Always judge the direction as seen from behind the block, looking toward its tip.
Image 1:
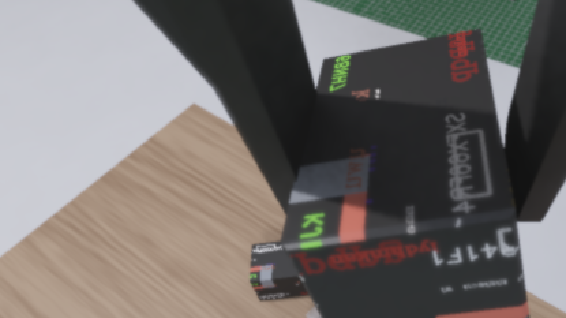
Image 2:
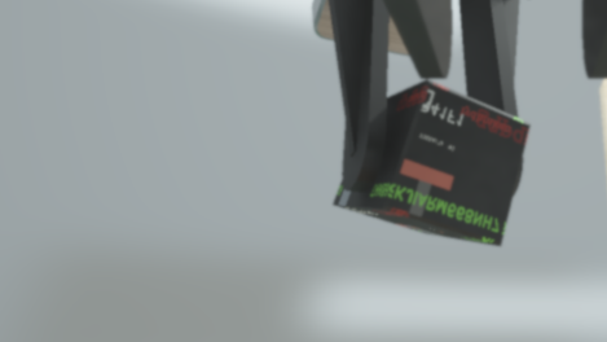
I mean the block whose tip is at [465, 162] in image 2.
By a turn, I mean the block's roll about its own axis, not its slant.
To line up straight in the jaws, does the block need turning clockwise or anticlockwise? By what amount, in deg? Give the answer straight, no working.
12° clockwise

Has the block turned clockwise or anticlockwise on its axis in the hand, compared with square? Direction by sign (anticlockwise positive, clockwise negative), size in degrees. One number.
12
